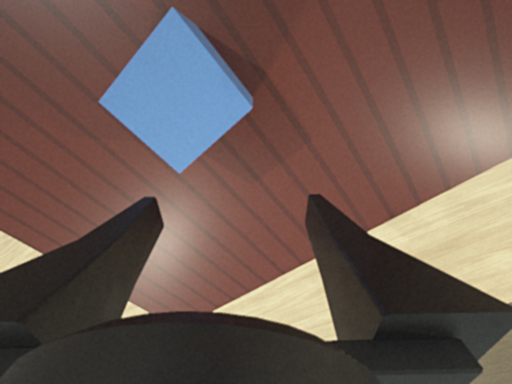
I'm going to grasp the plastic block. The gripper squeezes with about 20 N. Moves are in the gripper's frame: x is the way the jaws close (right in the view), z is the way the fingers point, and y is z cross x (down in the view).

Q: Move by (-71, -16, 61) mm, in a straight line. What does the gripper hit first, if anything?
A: The plastic block
